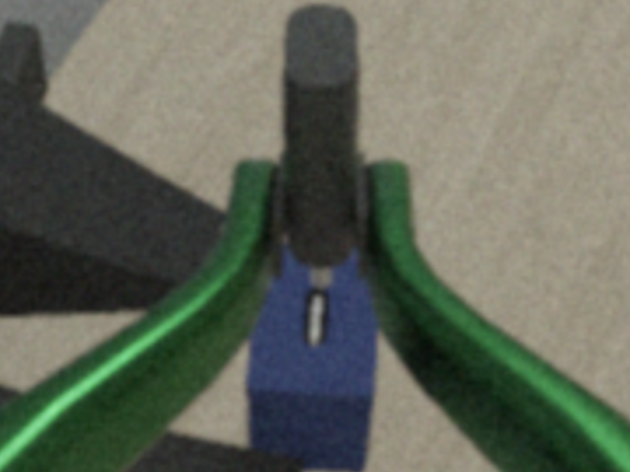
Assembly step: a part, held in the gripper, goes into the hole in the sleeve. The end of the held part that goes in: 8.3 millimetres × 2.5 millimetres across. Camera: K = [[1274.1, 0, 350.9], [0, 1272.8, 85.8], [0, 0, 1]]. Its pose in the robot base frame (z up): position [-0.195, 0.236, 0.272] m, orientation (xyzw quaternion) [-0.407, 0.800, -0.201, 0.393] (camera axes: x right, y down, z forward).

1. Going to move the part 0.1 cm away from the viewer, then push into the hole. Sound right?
Not yet. Tilt the part's tail end 3° away from the viewer, pivoting on its tip. Roll it 3° clockwise, as seen from its tail end. Then make that move, and slide it straight in.
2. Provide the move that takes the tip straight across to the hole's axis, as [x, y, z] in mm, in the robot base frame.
[1.0, -0.2, 0.2]
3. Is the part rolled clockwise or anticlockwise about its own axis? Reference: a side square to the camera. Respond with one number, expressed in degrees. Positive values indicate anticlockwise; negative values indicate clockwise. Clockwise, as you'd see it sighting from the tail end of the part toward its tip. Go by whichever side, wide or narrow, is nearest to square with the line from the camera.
-1
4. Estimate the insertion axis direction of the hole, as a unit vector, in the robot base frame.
[0.28, 0.43, -0.86]
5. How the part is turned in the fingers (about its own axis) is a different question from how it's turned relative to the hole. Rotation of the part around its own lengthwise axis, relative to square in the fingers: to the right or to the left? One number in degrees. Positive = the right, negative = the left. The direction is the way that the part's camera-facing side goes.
0
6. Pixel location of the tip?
[321, 259]
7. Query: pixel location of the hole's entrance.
[316, 316]
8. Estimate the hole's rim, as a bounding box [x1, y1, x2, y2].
[302, 286, 329, 346]
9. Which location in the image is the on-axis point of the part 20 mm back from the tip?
[321, 165]
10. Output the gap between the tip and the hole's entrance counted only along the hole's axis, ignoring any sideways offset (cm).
1.5
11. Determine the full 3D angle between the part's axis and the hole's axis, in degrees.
4
